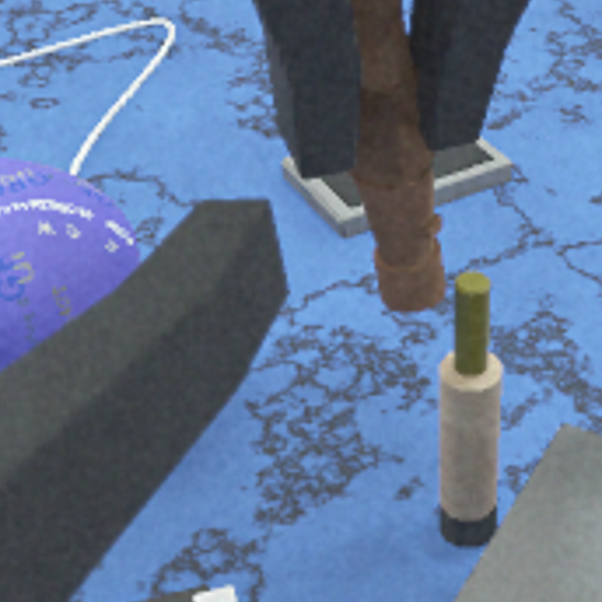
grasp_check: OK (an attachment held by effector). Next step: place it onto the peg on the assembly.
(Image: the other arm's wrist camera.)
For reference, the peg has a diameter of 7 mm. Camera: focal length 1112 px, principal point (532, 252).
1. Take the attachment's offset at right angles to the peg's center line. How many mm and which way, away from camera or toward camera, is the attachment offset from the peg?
5 mm toward the camera.

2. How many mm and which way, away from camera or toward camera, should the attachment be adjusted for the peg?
5 mm away from the camera.

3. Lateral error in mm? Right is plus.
-11 mm

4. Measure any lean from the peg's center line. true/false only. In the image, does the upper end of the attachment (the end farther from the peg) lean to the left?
true

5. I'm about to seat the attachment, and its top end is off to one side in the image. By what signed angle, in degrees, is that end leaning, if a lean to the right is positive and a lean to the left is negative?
-6°
